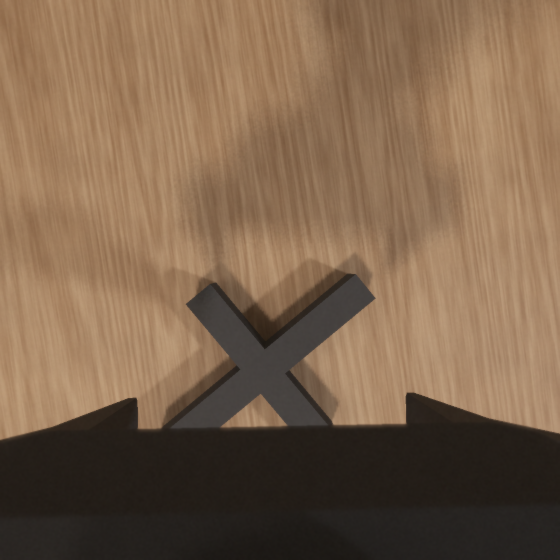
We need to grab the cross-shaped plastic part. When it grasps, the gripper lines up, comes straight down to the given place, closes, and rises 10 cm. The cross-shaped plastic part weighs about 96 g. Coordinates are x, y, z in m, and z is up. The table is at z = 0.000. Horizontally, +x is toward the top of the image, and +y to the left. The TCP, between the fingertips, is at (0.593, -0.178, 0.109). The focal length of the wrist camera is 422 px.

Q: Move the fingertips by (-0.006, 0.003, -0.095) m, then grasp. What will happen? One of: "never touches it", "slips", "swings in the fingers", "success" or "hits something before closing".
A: success
